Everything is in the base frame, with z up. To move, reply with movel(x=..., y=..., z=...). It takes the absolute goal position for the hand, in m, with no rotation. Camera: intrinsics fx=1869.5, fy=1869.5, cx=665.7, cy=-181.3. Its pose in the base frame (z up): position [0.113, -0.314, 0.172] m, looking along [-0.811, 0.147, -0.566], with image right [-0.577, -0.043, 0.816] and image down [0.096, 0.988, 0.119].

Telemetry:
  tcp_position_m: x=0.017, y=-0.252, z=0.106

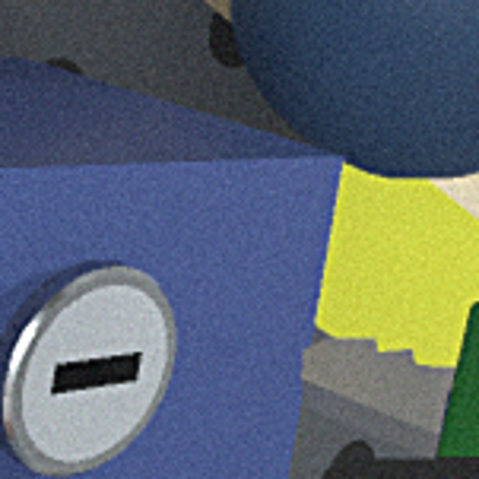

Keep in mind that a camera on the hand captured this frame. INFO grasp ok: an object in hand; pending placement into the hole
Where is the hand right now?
x=0.017, y=-0.252, z=0.106
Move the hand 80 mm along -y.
movel(x=0.017, y=-0.332, z=0.106)
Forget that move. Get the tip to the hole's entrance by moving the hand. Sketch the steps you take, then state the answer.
Now at x=0.017, y=-0.252, z=0.106
Move by x=0.002, y=0.008, z=-0.024
x: 0.017 + 0.002 = 0.019
y: -0.252 + 0.008 = -0.244
z: 0.106 - 0.024 = 0.082
Answer: movel(x=0.019, y=-0.244, z=0.082)
